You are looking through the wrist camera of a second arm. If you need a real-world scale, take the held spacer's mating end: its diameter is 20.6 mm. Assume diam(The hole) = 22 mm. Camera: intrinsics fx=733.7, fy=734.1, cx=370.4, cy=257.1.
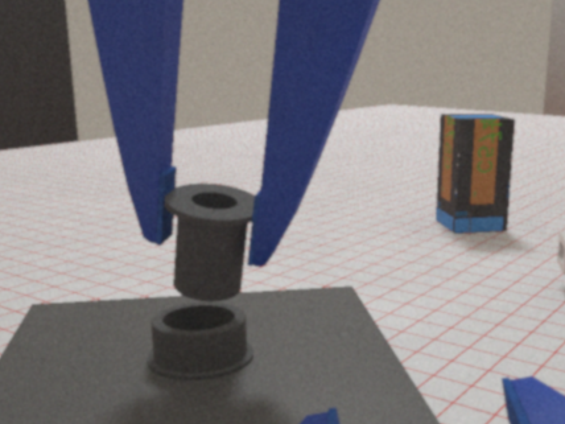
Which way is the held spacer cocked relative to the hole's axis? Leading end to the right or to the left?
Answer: left

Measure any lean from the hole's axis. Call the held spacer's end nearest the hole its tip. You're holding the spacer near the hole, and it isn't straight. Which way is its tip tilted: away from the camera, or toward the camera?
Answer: away

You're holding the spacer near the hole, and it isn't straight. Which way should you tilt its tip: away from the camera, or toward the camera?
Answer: toward

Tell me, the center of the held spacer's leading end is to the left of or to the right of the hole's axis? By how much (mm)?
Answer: 3.1 mm right

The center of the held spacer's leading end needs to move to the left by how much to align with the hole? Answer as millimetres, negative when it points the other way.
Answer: 3.1

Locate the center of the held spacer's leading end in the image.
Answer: [207, 284]

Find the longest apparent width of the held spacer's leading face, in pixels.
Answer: 68

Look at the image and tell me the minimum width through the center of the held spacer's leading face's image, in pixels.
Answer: 32

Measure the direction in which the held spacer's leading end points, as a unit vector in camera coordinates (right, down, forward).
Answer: [-0.16, 0.89, 0.42]

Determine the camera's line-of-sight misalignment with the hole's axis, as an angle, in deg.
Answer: 69.3

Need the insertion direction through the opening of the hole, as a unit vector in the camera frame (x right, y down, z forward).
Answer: [-0.02, 0.96, 0.28]

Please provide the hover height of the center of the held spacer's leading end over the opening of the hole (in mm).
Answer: 10.4

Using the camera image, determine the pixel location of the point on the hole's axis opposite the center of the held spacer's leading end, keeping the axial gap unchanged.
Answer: [197, 285]

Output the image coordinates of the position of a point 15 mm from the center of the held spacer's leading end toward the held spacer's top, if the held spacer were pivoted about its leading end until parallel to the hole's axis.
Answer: [205, 237]

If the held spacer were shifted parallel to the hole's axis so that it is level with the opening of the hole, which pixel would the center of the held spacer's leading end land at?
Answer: [209, 316]
